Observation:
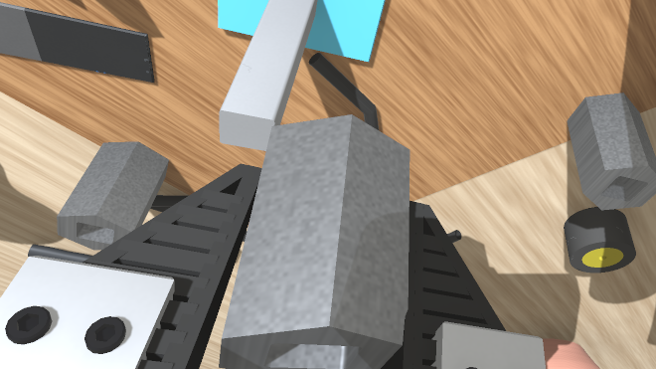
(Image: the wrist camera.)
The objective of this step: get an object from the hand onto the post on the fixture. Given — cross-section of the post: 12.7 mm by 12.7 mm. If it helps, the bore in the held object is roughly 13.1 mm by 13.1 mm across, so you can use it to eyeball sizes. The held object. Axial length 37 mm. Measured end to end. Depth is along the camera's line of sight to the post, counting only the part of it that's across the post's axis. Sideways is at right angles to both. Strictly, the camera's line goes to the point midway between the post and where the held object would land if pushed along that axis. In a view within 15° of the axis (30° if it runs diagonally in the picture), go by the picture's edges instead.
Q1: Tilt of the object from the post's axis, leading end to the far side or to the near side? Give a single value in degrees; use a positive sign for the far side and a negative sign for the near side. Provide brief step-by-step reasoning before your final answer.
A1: If it were straight, the object would be seen about 53° from end-on
It's seen about 56° from end-on
Its tail end leans 56 - 53 = 3° to the far side, so its leading end points to the near side
So: -3
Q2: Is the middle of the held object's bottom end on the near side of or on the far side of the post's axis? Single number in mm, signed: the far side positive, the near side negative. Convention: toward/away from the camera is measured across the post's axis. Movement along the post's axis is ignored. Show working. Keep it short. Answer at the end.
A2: Leading end at [336, 158], post at [246, 131]
Gap along the axis ≈ 19.0 mm
Pushed straight on, it lands at [349, 93]
Its miss has a component of 63.6 px to the near side
Scale that way ≈ 2.77 px/mm
Offset = 63.6 / 2.77 = 23.0 mm
So: -23.0
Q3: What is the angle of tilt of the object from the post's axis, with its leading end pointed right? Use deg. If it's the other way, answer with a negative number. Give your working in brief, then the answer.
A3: Leading end at [336, 158]
30 mm back along its center line: [317, 311]
If it were straight, that would be at [306, 307]
The difference has a component of 12.6 px right
At about 6.27 px/mm, that's 12.6 / 6.27 = 2.0 mm
Its tail end leans asin(2.0 / 30) = 4° that way, so its leading end points left
So: -4
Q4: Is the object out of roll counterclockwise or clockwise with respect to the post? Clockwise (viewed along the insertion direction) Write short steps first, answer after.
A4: Across its leading end, its midline runs from [268, 148] to [399, 168]
Matched to the post, that would run from [268, 149] to [400, 166]
So it's rolled about 3° clockwise
So: Clockwise
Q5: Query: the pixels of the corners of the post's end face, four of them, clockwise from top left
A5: [219, 109], [275, 120], [271, 152], [219, 142]
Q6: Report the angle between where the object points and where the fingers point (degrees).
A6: 7
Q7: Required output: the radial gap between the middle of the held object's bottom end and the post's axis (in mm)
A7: 30.4
